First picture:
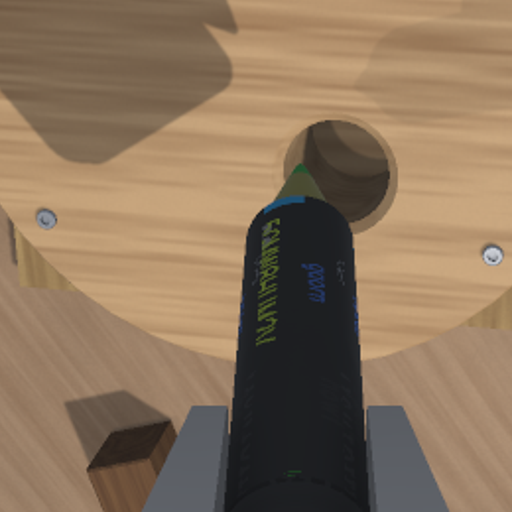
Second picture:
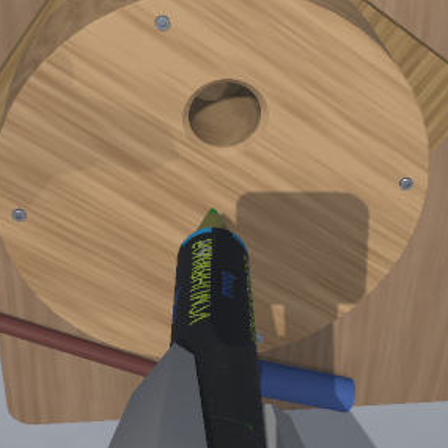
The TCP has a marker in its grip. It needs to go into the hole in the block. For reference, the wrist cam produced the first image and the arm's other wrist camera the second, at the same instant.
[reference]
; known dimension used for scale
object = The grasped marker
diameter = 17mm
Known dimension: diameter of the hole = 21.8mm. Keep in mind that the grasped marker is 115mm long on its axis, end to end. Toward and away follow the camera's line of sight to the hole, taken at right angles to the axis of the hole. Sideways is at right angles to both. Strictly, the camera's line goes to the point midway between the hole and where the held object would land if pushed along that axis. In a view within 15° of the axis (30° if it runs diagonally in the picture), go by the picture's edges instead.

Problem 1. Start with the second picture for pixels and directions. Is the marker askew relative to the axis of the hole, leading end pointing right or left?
Right
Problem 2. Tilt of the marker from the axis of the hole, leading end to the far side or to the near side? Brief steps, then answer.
If it were straight, the marker would be seen about 34° from end-on
It's seen about 23° from end-on
Its tail end leans 34 - 23 = 11° to the near side, so its leading end points to the far side
Answer: Far side
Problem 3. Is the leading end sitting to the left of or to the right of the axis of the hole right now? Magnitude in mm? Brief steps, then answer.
Leading end at (212, 211), hole at (225, 118)
Gap along the axis ≈ 33.8 mm
Pushed straight in, it lands at (201, 148)
Its miss has a component of 29.6 px left
Scale that way ≈ 3.35 px/mm
Offset = 29.6 / 3.35 = 8.8 mm
Answer: 8.8 mm left
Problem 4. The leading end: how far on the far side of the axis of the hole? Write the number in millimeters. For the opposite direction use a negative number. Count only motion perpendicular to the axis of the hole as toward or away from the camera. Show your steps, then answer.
The second picture: leading end at (212, 211), hole at (225, 118)
The first picture: leading end at (300, 168), hole at (334, 176)
Let g be the gap along the axis, d the offset away from the second picture's camera, and s the offset to the right in the second picture
s ≈ -8.8 mm
In the second picture it looks 23.4 mm out along the axis: 0.48 g + 0.88 d + 0.03 s = 23.4
In the first picture it looks -5.8 mm across the axis (right is positive): -0.96 d - 0.27 s = -5.8
Solving: g = 33.7 mm, d = 8.5 mm
Answer: 8.5
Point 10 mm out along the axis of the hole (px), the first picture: (325, 192)
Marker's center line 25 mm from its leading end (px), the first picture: (299, 231)
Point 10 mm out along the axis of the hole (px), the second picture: (229, 134)
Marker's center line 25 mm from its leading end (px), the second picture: (212, 251)
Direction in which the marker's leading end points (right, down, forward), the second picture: [0.00, -0.35, 0.94]
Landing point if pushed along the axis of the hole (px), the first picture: (334, 115)
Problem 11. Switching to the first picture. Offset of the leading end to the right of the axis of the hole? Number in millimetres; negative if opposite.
-6.2
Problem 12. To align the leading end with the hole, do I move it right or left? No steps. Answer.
Right
